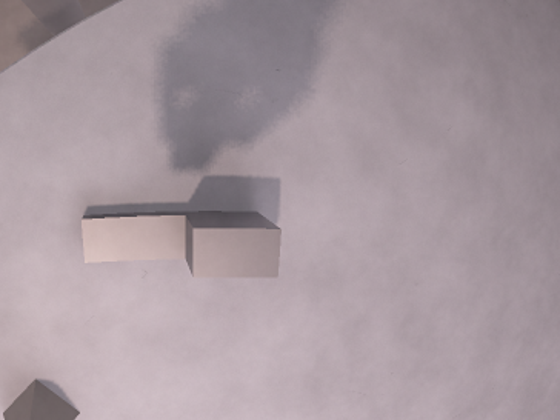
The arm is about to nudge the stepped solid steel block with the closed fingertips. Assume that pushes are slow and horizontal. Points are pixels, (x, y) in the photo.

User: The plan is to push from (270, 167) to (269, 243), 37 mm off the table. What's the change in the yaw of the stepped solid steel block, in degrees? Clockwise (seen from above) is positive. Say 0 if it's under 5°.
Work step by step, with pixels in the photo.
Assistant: In the photo, it goes mostly down.
The center of mass is at (203, 239). Projected to the push's height, it's at (206, 245).
The push's line passes right of the center of mass.
Pushing down, right of the center of mass, turns it clockwise.
Answer: 20
